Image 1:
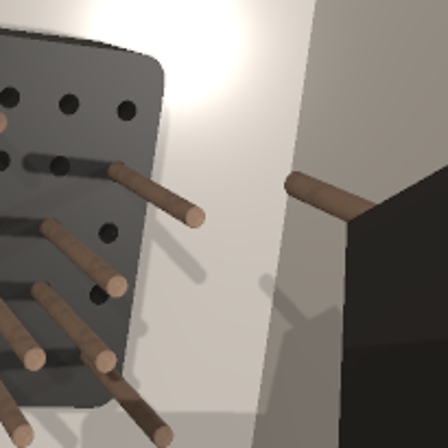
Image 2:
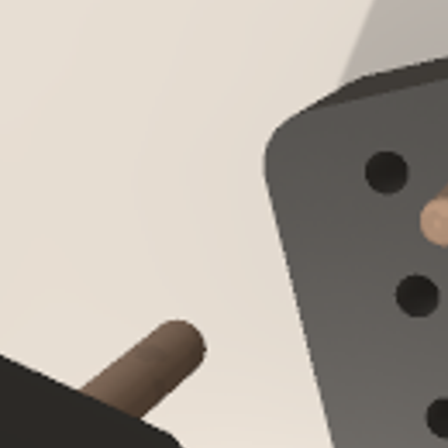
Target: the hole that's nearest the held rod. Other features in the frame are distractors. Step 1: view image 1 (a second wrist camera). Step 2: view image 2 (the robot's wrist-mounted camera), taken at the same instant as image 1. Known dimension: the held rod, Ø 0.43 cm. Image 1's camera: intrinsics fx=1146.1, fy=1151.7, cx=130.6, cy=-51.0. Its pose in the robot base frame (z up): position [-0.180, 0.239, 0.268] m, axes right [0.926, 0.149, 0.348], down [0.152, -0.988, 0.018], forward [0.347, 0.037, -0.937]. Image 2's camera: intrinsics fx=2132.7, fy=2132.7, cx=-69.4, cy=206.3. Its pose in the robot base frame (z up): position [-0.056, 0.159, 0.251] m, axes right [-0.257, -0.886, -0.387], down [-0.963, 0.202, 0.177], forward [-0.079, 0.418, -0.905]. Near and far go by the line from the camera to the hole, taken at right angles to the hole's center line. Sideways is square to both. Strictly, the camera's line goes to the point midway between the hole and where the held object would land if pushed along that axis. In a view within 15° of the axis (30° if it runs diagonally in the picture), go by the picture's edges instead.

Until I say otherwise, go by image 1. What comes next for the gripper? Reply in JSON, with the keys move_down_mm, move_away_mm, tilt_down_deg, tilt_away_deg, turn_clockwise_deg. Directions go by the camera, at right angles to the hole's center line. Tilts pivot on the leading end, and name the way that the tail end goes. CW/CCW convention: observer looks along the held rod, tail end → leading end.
{"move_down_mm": 0.0, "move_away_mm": 0.0, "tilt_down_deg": 0, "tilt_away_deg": 0, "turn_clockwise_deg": 0}
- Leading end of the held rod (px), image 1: (294, 183)
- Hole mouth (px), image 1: (126, 110)
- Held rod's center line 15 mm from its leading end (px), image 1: (342, 204)
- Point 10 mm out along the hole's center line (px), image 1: (142, 117)
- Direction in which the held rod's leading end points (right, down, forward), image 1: [-0.35, -0.02, 0.94]
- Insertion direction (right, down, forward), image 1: [-0.35, -0.02, 0.94]
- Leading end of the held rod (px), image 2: (179, 346)
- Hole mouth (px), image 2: (386, 172)
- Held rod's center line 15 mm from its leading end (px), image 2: (119, 397)
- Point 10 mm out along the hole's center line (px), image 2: (368, 188)
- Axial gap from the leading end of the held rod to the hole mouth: 8.08 cm
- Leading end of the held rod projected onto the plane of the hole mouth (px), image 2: (386, 172)
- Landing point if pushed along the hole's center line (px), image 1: (126, 110)
